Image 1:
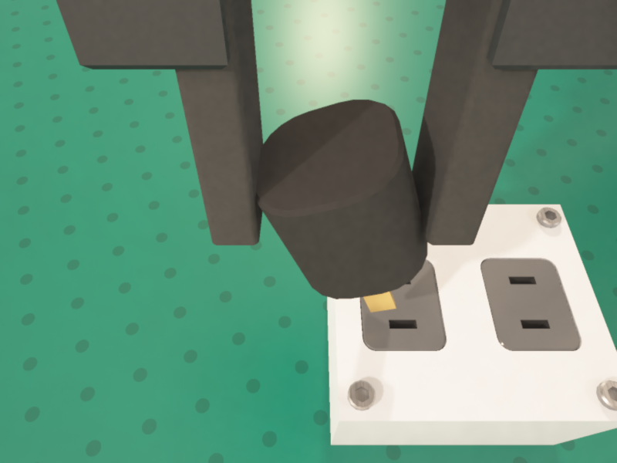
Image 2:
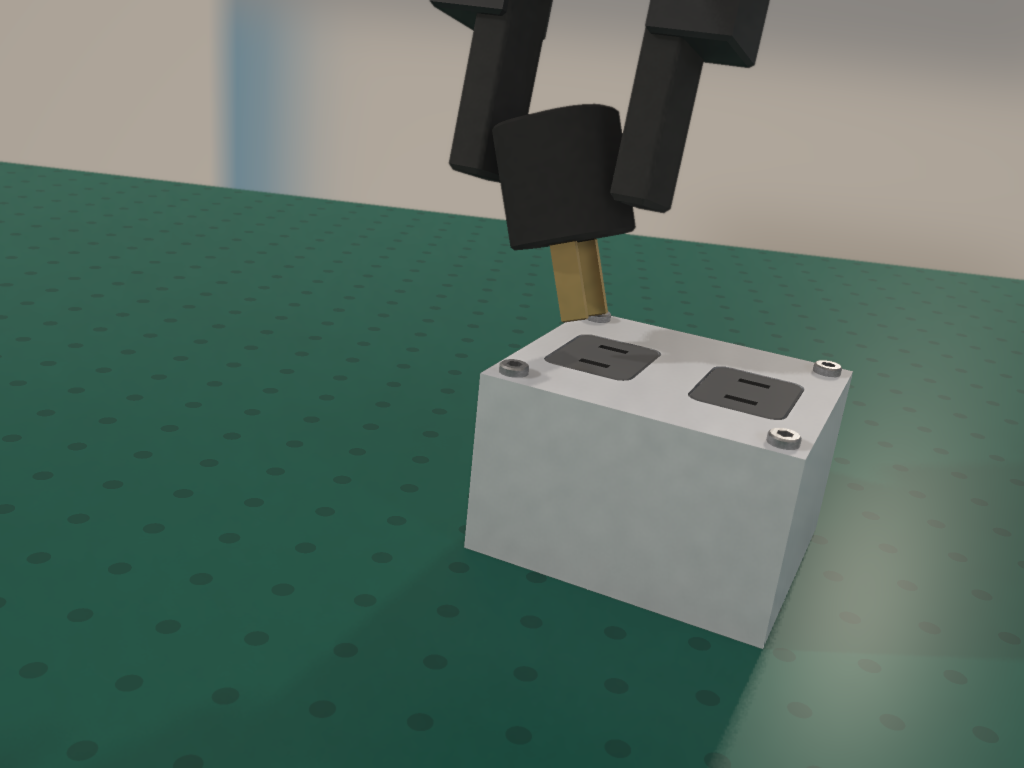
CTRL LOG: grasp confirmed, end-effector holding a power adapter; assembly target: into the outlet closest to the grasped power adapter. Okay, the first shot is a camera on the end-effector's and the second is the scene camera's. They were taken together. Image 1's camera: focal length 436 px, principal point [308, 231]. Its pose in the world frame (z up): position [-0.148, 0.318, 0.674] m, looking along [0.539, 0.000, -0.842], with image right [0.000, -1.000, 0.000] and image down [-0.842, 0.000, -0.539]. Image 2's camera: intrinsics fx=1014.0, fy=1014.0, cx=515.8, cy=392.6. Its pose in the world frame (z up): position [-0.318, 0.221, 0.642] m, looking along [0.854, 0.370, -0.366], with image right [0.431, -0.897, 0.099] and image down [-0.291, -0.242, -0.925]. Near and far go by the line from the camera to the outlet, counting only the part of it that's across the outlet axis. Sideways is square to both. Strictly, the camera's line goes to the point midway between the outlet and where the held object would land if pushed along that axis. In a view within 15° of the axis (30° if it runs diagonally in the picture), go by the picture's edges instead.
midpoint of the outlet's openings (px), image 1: [400, 301]
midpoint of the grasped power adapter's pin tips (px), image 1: [381, 286]
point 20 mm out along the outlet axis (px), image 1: [415, 266]
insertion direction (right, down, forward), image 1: [0.00, 0.54, 0.84]
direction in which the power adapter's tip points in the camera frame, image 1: [0.34, 0.61, 0.72]
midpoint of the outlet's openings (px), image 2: [604, 356]
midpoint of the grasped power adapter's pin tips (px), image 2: [585, 318]
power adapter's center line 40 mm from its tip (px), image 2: [559, 148]
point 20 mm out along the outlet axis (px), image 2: [615, 274]
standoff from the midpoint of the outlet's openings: 8 mm
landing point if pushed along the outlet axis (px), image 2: [581, 349]
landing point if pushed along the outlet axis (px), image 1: [377, 299]
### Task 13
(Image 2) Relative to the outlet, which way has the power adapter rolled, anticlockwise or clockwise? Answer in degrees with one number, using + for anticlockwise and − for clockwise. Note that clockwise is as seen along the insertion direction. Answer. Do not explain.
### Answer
0
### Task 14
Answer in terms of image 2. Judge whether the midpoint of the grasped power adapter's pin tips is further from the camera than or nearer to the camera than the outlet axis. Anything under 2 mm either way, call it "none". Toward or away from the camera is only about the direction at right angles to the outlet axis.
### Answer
further
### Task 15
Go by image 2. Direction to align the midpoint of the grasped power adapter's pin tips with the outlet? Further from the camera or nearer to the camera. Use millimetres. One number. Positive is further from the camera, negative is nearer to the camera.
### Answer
-3
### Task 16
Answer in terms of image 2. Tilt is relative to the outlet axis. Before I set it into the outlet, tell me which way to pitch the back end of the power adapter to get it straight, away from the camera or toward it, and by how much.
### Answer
Toward the camera by 14°
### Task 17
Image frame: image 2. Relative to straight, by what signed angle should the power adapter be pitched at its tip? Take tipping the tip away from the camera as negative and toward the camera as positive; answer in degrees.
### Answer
-14°
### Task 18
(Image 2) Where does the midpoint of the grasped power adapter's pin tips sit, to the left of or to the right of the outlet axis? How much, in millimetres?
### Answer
left, 6 mm
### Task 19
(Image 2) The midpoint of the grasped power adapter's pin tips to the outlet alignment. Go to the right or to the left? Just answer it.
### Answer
right
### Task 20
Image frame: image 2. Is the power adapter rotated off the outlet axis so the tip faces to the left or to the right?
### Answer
right
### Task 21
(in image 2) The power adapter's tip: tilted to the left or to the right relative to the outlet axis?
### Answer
right
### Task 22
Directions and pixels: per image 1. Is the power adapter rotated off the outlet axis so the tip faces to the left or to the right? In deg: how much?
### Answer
right, 21 deg
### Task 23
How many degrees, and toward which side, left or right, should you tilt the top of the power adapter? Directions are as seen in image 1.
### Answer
21 degrees, right
